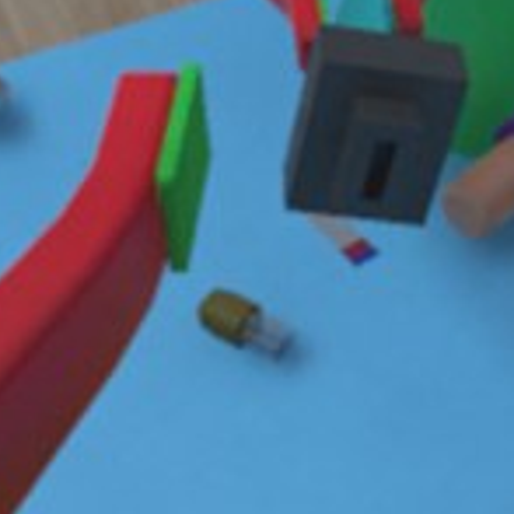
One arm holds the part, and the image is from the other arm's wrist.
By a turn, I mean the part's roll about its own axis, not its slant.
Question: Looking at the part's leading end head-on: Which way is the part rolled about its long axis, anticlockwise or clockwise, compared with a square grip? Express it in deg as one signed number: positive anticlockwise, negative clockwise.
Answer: -17

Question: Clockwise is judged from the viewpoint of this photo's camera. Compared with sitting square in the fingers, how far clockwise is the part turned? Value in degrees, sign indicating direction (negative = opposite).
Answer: 17

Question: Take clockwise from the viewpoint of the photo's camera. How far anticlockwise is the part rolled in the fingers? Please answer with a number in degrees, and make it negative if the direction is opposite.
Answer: -17
